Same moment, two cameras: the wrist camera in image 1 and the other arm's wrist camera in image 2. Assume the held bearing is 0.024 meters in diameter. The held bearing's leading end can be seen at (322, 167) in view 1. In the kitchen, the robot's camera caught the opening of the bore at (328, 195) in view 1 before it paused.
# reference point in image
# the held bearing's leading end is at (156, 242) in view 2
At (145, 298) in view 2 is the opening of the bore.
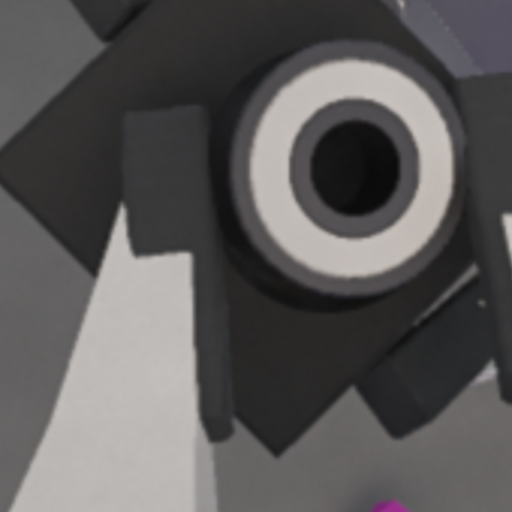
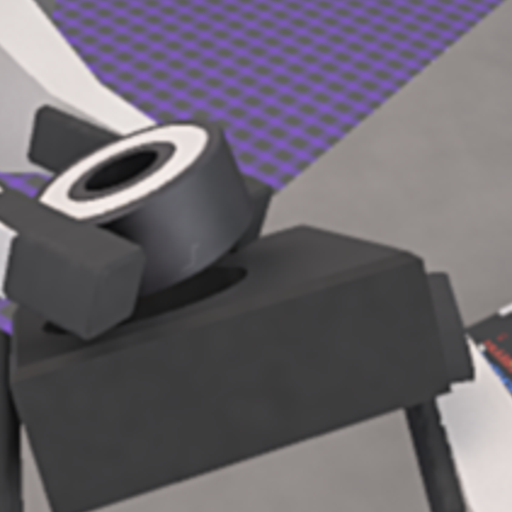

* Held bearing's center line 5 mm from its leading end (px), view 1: (339, 167)
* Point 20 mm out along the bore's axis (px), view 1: (332, 211)
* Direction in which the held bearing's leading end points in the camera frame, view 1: [-0.39, 0.03, 0.92]
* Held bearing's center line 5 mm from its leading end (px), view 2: (138, 205)
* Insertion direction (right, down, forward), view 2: [0.25, 0.94, 0.22]
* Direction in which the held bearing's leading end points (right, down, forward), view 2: [0.36, 0.80, 0.48]
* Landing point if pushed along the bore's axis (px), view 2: (170, 293)
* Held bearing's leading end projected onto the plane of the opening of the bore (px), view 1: (321, 164)
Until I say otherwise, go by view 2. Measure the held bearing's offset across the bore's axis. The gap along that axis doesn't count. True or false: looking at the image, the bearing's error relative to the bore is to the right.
True
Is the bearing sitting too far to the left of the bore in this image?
No
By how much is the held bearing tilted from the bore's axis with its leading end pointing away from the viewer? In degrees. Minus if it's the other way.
16
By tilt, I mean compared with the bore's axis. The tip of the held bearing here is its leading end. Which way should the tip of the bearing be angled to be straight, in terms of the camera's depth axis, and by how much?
Toward the camera, 16°
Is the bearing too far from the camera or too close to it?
Too close to the camera, by 1.5 mm.
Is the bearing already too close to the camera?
Yes
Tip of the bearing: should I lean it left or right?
Left.
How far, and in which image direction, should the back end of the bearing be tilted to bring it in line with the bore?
10° to the right
